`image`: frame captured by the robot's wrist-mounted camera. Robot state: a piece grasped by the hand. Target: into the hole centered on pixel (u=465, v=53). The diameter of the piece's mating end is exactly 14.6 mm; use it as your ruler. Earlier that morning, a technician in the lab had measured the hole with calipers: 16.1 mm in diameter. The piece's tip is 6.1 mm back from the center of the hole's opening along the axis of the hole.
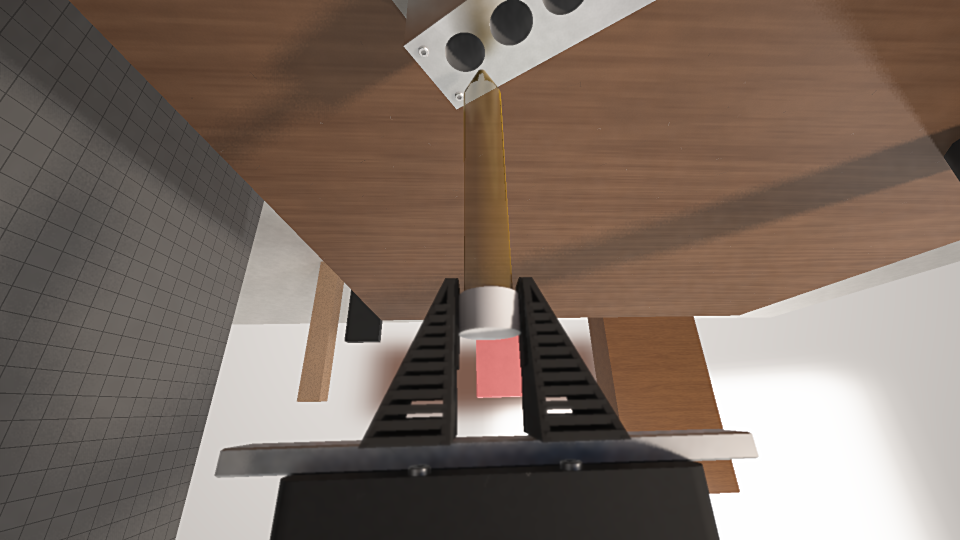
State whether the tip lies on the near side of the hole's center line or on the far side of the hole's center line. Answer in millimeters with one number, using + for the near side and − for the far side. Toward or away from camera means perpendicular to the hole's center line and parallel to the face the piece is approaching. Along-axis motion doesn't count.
-4.2
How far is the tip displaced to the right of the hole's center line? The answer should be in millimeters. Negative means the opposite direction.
6.5
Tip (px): [481, 73]
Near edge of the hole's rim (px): [464, 32]
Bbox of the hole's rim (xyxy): [444, 32, 485, 71]
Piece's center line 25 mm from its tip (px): [483, 120]
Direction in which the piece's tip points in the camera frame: [-0.03, -0.93, 0.37]
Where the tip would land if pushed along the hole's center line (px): [481, 63]
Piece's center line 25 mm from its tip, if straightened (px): [483, 120]
